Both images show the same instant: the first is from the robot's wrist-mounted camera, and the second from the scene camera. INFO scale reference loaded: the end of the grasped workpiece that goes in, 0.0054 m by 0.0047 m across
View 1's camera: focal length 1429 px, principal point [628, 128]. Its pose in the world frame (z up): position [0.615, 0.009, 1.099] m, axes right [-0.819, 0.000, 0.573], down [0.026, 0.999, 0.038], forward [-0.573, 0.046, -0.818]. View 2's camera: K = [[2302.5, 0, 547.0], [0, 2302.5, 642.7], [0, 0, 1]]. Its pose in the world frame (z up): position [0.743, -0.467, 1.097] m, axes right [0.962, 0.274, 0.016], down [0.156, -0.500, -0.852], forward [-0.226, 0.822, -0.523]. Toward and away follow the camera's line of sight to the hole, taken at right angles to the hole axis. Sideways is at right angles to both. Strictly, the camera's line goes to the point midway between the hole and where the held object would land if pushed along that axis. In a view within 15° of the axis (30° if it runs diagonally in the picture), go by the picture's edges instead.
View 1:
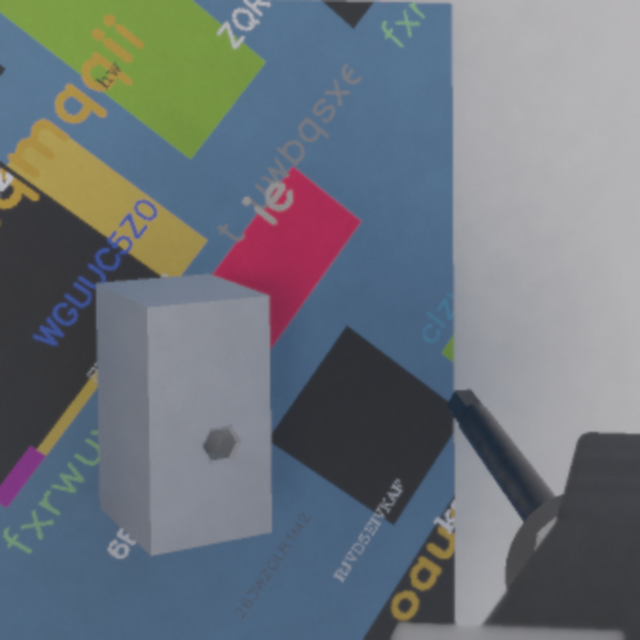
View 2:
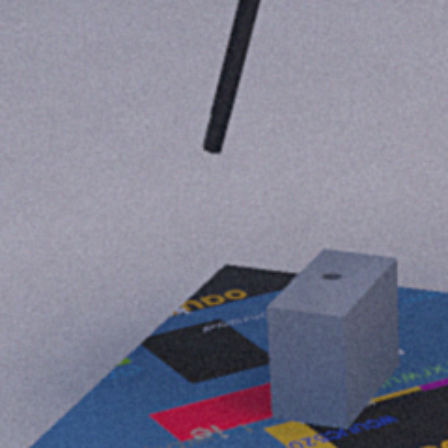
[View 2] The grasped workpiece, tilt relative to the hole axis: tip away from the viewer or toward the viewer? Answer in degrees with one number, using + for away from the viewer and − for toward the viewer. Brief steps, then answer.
If it were straight, the grasped workpiece would be seen about 71° from end-on
It's seen about 67° from end-on
Its tail end leans 71 - 67 = 4° toward the viewer, so its tip points away from the viewer
=> 4
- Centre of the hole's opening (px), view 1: [221, 445]
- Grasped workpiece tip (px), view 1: [462, 403]
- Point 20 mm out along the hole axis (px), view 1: [262, 472]
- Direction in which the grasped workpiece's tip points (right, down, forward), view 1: [-0.31, -0.09, 0.95]
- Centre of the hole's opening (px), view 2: [333, 275]
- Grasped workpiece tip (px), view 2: [211, 150]
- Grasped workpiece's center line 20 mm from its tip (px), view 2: [229, 79]
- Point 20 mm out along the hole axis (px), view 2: [330, 204]
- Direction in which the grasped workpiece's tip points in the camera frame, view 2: [-0.31, 0.79, 0.53]
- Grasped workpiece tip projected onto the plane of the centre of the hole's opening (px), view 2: [219, 276]
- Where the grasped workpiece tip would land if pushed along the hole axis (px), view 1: [371, 366]
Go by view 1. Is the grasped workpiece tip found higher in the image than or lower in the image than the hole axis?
Higher
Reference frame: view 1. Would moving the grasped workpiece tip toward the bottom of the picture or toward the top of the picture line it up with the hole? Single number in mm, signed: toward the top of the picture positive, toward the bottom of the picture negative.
-23.9
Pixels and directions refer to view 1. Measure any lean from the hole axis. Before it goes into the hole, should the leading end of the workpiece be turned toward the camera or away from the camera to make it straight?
toward
